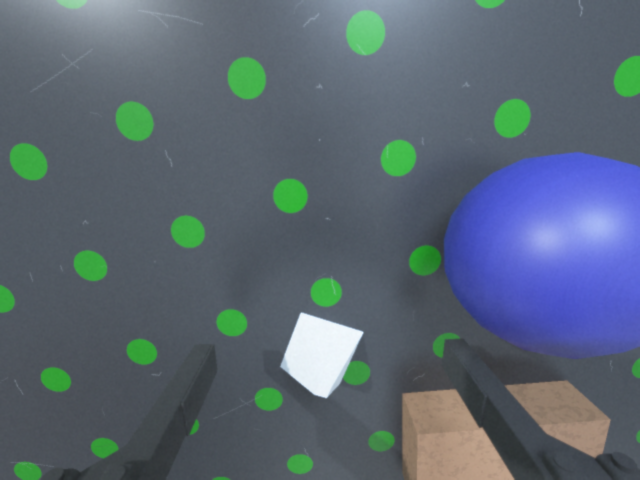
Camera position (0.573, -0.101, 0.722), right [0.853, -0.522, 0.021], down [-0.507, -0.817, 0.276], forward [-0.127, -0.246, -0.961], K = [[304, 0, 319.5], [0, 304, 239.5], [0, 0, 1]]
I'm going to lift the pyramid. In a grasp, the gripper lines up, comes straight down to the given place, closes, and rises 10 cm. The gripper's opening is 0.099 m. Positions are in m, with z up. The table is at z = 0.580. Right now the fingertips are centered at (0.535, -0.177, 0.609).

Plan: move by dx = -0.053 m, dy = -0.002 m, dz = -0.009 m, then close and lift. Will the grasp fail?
Yes.
